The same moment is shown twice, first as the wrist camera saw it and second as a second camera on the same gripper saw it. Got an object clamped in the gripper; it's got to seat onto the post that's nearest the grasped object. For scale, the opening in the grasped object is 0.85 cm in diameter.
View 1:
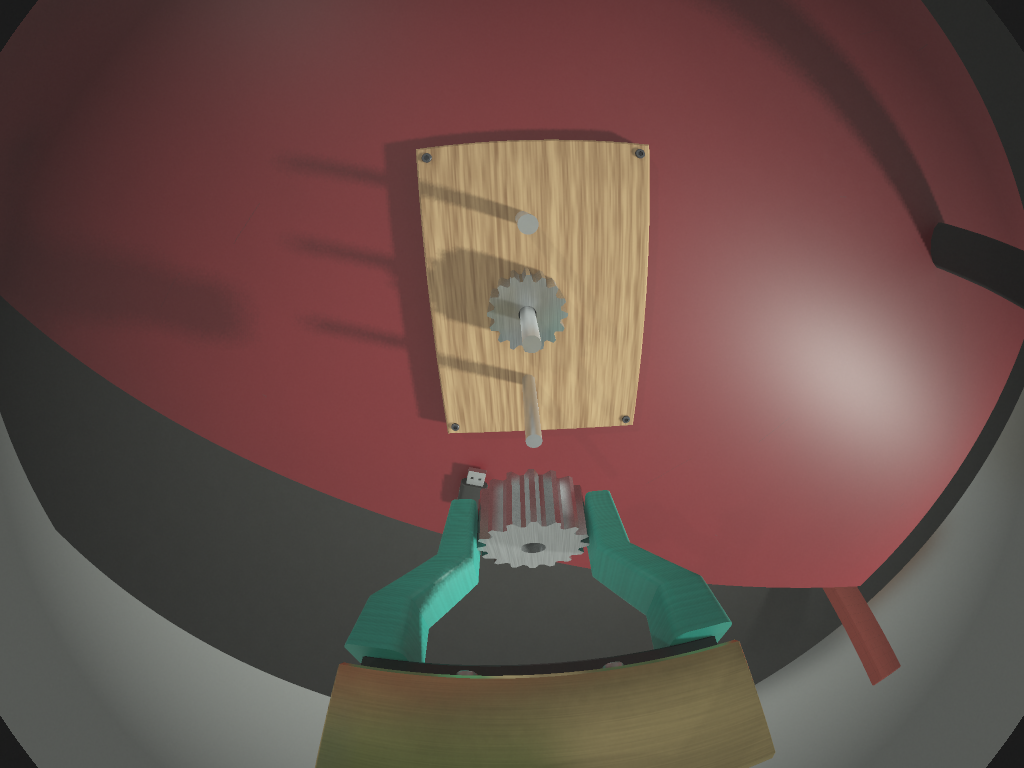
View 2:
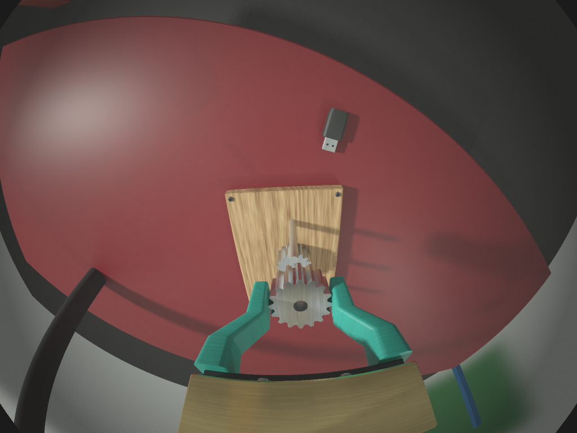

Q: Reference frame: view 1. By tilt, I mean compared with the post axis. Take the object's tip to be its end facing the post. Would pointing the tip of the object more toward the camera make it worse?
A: Yes
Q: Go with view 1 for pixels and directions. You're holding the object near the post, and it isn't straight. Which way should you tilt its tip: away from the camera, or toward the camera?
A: away
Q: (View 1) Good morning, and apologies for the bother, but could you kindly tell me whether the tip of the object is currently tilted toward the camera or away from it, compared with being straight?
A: Toward
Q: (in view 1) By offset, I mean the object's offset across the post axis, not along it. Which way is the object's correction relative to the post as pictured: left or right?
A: Right
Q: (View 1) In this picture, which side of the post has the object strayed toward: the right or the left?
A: It has strayed toward the left.
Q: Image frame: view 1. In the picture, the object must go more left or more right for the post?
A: More right
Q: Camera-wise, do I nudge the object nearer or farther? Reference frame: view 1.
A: nearer
